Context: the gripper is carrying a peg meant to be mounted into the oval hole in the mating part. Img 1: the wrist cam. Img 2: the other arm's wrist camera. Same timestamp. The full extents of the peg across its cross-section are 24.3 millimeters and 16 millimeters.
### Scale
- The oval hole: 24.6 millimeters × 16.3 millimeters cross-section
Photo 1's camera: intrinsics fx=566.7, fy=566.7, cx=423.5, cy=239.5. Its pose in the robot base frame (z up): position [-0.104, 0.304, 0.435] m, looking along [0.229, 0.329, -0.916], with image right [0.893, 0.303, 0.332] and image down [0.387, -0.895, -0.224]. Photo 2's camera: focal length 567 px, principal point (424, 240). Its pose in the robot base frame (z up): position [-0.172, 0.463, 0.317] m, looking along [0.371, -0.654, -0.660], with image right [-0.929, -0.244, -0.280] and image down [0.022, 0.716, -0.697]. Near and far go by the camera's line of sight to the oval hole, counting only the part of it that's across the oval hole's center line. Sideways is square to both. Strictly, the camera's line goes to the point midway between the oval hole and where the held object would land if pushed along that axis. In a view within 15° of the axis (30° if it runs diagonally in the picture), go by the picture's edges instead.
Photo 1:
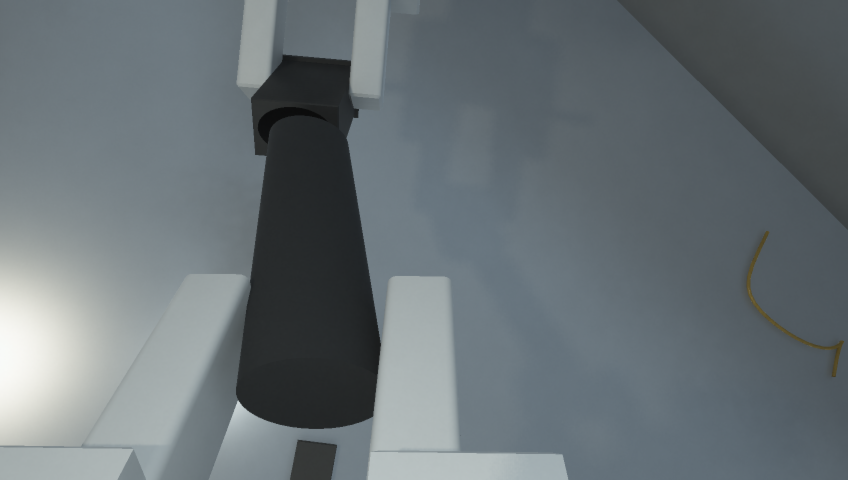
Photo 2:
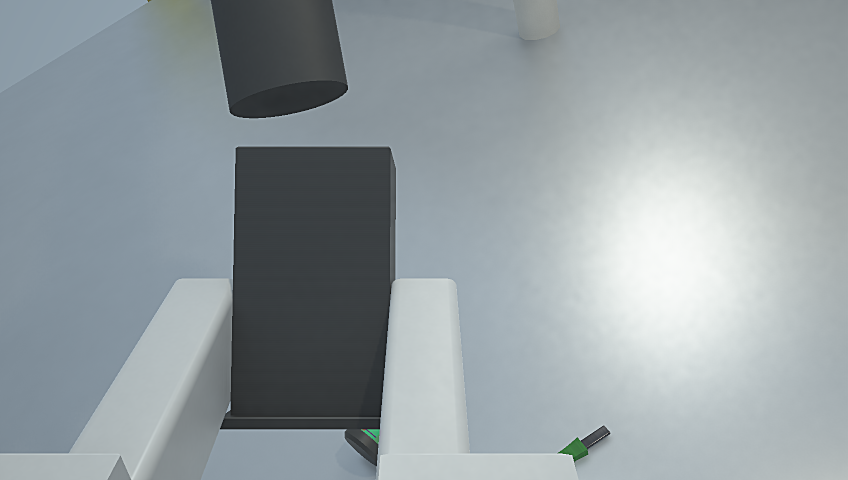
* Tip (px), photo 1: (309, 141)
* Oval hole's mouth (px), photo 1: (295, 131)
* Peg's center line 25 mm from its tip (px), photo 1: (310, 177)
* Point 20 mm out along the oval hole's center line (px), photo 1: (282, 155)
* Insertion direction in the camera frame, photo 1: [0.01, -0.53, 0.85]
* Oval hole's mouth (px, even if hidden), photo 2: (322, 157)
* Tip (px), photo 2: (288, 100)
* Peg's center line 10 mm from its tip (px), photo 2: (280, 51)
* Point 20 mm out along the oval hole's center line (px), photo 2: (323, 57)
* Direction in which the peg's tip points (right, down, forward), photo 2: [0.19, 0.98, -0.06]
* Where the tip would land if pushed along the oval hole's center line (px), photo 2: (288, 155)
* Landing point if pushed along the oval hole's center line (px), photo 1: (315, 128)

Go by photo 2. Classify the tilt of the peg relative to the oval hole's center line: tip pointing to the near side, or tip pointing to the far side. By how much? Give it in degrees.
Near side, 2.6 degrees

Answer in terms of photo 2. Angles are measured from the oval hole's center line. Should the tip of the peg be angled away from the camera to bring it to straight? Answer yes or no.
yes

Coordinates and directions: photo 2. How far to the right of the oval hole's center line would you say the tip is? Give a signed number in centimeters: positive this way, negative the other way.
-0.66

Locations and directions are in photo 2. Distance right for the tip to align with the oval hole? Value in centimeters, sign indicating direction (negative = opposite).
+0.66

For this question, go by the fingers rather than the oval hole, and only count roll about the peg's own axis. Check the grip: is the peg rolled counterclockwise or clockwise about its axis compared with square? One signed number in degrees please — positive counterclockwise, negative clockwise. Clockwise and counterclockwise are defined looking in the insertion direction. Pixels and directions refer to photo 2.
-18.4

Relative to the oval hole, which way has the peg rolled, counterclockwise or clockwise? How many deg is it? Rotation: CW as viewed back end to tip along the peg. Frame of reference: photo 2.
Clockwise, 13.7 degrees

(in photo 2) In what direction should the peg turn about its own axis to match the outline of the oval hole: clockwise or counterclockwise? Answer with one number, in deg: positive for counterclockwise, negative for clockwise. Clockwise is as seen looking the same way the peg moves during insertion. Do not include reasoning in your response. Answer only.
+13.7

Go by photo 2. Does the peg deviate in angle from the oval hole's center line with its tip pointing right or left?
Right

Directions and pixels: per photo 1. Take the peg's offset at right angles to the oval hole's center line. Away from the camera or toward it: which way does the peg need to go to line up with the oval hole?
away

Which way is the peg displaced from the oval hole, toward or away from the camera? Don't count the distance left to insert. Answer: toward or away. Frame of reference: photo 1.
toward
